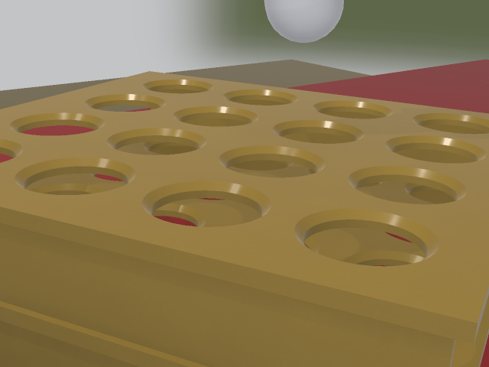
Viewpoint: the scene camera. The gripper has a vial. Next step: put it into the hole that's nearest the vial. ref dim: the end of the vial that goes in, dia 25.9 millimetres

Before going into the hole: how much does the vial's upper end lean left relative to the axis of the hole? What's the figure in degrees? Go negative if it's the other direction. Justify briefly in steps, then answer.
Tip at (308, 41)
10 mm back along its center line: (305, 10)
If it were straight, that would be at (310, 10)
The difference has a component of 5.4 px left
At about 3.06 px/mm, that's 5.4 / 3.06 = 1.8 mm
Its upper end leans asin(1.8 / 10) = 10° that way, so its tip points right
Answer: 10
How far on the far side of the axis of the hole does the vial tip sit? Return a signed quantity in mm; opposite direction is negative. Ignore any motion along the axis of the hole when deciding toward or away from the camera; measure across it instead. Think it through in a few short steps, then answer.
Tip at (308, 41), hole at (318, 131)
Gap along the axis ≈ 29.6 mm
Pushed straight in, it lands at (302, 127)
Its miss has a component of 2.2 px farther from the camera
Scale that way ≈ 0.72 px/mm
Offset = 2.2 / 0.72 = 3.1 mm
Answer: 3.1
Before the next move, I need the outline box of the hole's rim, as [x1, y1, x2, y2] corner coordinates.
[278, 121, 357, 141]
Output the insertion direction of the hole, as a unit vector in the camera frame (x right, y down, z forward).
[-0.03, 0.94, 0.34]
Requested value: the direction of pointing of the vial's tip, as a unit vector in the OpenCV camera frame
[0.14, 0.94, 0.31]
